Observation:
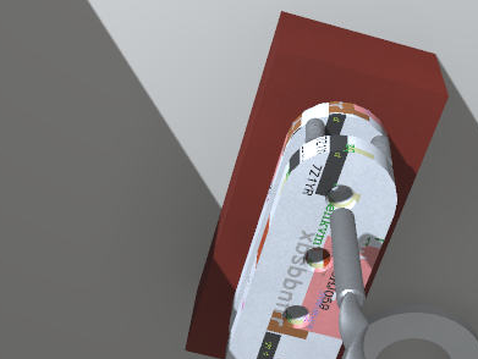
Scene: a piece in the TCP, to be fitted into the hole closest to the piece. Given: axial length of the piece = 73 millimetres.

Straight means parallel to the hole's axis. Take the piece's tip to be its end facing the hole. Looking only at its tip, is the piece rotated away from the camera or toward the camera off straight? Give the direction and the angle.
Away from the camera, 3°
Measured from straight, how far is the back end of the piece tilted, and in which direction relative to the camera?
3°, toward the camera
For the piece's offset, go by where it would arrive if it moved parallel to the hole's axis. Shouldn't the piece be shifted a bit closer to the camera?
Yes
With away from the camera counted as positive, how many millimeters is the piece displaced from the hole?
1.1 mm
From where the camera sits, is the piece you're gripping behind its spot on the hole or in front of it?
Behind
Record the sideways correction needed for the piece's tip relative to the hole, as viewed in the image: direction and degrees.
Right, 2°
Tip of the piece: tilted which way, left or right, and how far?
2° to the left
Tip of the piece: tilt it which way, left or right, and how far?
2° to the right
